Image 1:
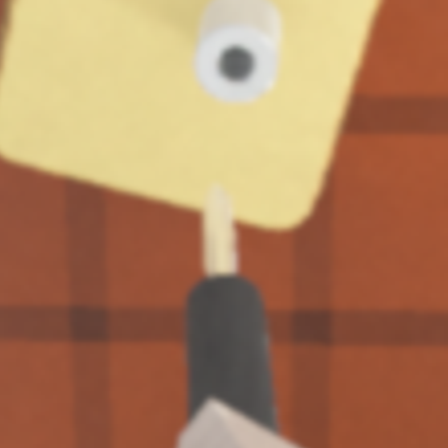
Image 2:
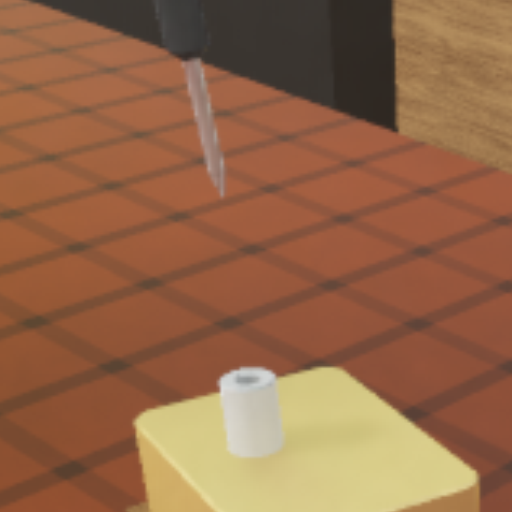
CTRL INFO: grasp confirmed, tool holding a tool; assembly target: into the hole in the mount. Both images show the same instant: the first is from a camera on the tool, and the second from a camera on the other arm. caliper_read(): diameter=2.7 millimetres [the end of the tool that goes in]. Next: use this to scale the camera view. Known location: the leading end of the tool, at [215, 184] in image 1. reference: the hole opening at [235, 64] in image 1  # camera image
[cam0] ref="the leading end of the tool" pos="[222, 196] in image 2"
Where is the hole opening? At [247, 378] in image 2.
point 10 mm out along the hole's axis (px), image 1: [231, 95]
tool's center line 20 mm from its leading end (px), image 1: [222, 279]
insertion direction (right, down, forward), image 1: [0.09, -0.39, 0.92]
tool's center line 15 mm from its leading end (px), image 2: [202, 109]
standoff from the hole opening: 33 mm
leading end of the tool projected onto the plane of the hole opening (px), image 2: [247, 377]
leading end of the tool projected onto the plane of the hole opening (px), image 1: [232, 69]
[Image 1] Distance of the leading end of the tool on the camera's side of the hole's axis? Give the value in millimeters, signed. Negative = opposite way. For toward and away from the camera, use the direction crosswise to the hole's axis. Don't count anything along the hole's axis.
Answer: -1
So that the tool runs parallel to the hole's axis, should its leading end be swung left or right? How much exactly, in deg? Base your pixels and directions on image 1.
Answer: 5 degrees right
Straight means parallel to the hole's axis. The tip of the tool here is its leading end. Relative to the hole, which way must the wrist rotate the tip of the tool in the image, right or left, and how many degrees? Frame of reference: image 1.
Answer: Right, 5 degrees
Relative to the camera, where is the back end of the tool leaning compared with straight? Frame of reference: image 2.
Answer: Toward the camera
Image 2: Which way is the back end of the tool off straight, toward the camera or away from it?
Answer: Toward the camera, by 2°.
